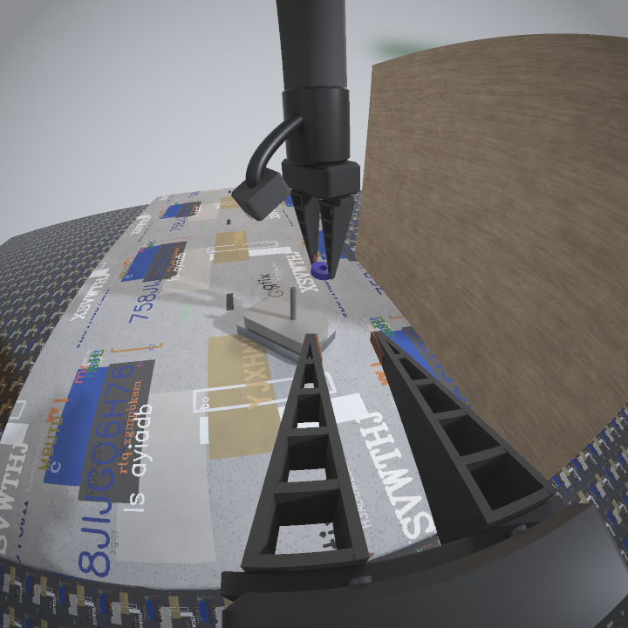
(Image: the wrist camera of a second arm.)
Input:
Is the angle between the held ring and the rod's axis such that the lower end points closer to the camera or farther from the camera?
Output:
Farther
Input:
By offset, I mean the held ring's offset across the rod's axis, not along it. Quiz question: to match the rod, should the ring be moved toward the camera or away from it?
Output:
Toward it
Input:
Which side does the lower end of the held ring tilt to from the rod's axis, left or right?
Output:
Left
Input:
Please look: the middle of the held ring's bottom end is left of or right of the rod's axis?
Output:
Right
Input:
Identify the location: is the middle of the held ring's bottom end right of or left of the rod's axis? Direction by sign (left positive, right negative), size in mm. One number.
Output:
-32.5
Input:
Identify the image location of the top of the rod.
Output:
(293, 287)
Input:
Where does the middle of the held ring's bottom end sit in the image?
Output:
(321, 273)
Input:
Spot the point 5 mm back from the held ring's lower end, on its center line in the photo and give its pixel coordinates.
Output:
(322, 270)
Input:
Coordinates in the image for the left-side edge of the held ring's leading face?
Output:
(310, 272)
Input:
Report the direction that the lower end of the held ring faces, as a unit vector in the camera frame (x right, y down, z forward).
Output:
[-0.13, 0.73, 0.67]
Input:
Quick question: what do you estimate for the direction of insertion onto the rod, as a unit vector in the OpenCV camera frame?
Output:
[-0.04, 0.81, 0.58]
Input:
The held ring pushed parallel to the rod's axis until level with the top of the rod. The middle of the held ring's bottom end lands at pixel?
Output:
(321, 276)
